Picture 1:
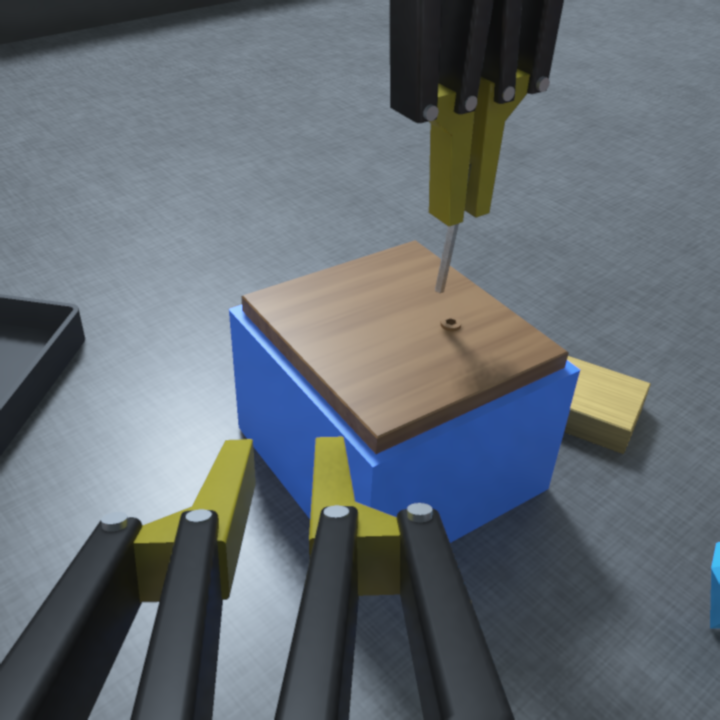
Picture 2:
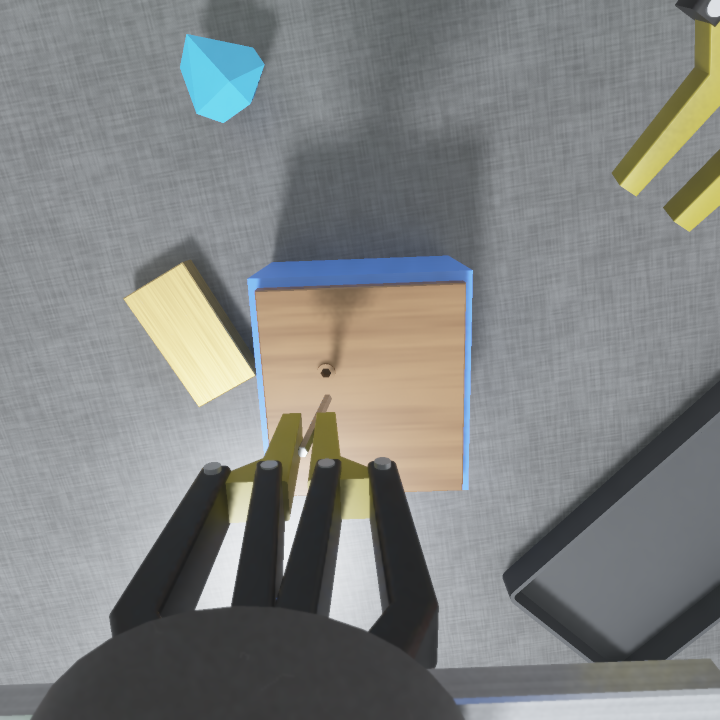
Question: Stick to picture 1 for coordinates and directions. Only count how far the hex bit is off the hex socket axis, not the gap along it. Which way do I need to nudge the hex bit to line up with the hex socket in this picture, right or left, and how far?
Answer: Right, 5.8 mm
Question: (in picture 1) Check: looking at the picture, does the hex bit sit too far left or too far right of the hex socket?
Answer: Too far left
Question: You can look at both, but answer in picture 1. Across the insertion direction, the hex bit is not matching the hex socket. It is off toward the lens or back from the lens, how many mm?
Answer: Back from the lens, 5.0 mm.
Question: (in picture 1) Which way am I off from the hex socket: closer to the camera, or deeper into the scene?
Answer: Deeper into the scene.
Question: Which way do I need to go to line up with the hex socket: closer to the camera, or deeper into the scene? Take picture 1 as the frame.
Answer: Closer to the camera.
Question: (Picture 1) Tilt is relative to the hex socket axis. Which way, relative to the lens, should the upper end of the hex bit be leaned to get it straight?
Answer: Toward the lens
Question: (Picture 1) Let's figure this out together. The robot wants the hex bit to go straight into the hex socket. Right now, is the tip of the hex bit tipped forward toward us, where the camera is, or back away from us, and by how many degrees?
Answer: Forward toward us, 3 degrees.
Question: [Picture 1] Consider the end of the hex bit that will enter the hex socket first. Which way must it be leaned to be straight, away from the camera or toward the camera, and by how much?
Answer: Away from the camera, 3°
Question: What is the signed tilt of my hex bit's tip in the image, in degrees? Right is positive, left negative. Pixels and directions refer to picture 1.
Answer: -5°
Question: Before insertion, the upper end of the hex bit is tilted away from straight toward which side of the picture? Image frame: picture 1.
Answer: Right
